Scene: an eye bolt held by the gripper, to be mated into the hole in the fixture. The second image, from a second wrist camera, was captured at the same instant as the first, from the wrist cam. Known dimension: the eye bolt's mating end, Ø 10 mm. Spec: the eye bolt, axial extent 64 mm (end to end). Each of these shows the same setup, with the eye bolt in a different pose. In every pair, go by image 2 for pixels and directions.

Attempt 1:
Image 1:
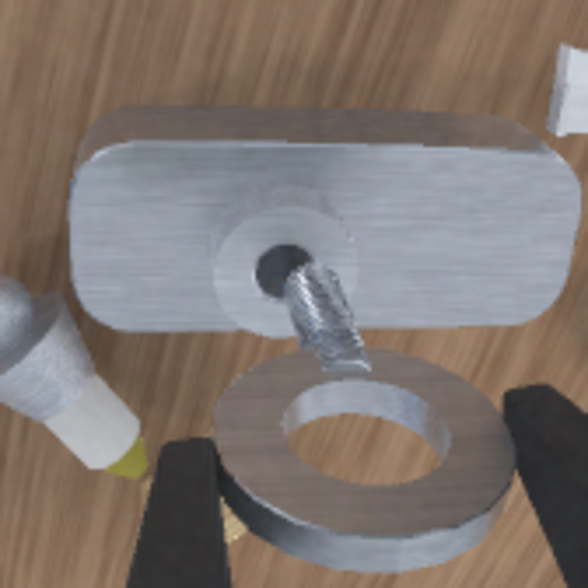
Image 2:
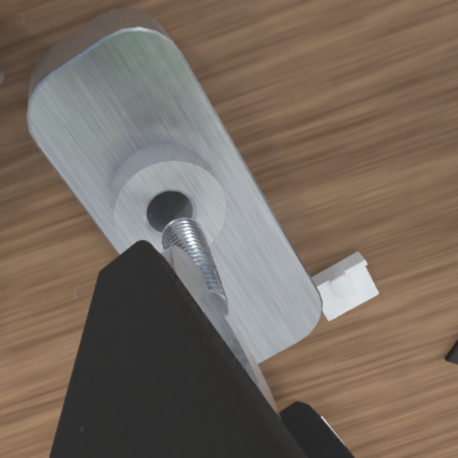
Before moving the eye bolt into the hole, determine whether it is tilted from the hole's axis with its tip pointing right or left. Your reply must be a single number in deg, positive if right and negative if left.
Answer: 2

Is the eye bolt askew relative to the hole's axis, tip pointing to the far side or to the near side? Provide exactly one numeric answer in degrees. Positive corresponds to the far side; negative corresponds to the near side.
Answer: 0

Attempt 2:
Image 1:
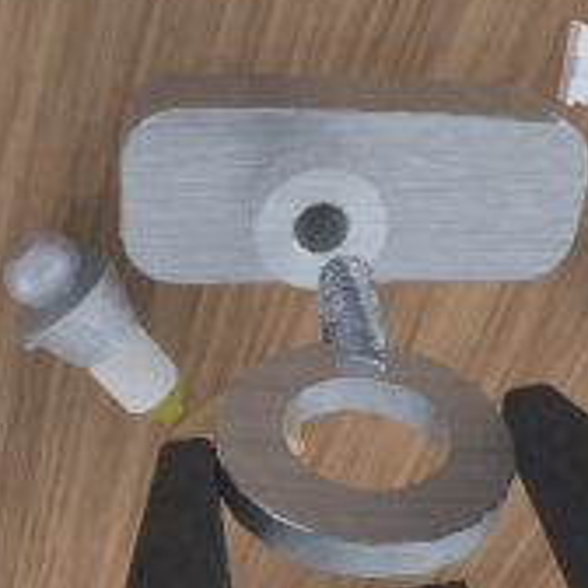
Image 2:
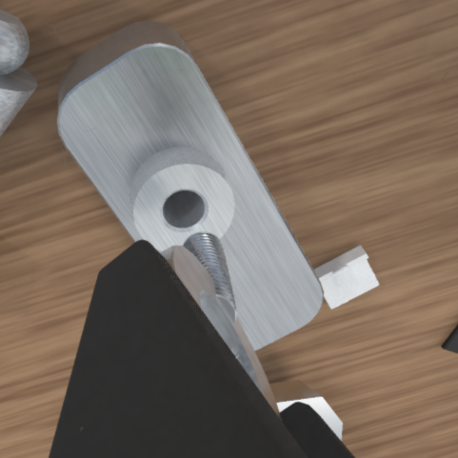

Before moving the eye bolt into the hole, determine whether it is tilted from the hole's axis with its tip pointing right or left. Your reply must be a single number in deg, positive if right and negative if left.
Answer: 4

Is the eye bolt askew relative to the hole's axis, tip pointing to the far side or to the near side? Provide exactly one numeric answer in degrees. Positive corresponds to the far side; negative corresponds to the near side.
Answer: 7

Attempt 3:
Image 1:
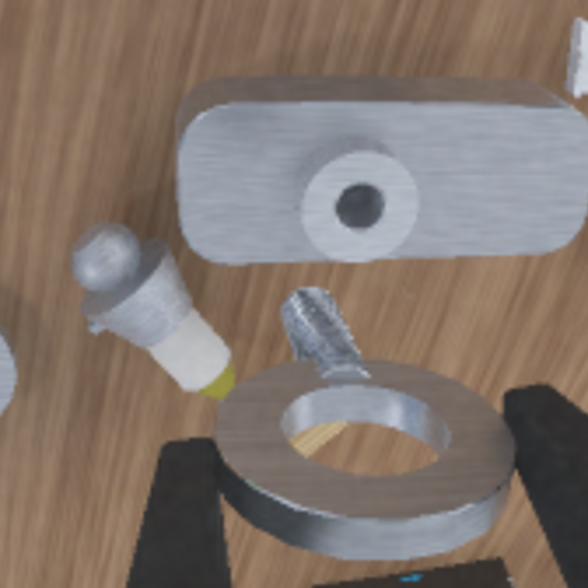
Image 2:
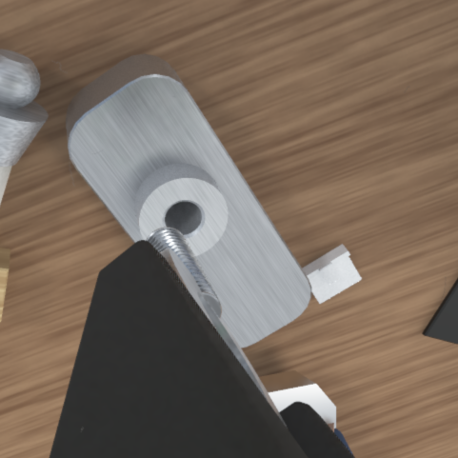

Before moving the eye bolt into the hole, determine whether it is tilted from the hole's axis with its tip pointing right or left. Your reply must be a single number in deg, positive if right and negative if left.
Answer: -4

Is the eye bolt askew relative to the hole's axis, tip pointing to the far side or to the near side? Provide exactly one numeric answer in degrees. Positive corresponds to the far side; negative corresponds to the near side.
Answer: 1
